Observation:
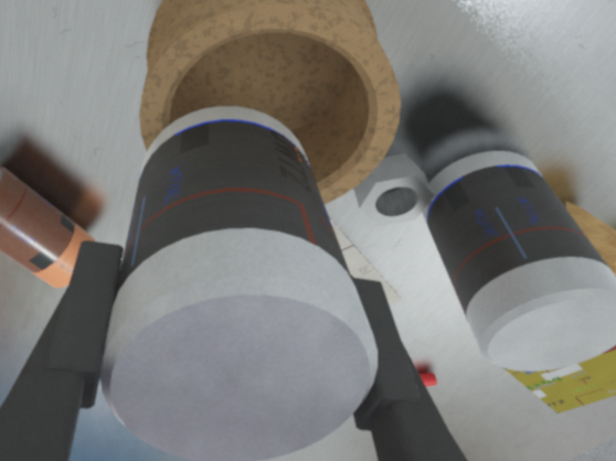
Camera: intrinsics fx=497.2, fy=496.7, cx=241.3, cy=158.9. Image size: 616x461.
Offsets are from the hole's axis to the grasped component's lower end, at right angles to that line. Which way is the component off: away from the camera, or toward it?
away
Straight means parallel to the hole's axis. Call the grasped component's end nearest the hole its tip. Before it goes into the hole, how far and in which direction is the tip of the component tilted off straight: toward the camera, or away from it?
10° away from the camera
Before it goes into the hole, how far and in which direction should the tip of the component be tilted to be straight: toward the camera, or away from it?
10° toward the camera
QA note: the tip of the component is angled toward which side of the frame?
Left
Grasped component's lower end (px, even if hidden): (225,179)
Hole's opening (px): (269,128)
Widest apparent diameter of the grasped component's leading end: 152 px
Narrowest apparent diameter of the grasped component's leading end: 129 px
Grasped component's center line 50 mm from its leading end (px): (235,307)
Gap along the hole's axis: 5.7 mm
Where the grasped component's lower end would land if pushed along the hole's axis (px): (225,167)
